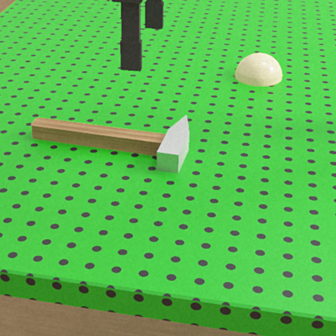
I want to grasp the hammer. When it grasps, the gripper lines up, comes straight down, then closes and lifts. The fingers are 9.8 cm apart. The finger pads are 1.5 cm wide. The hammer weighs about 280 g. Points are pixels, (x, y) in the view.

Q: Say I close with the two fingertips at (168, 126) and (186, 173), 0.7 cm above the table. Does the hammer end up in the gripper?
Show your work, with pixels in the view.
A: Way in: clear.
The fingers overlap it by 1.5 cm from their tips.
Width at the pads: 7.0 cm
Once gripped, the pads press on it about 15° from head-on.
Weight: about 280 g
Center of mass: (167, 145), 1.0 cm horizontally from the middle of where it's gripped
The pads can hold that.
Answer: Yes.
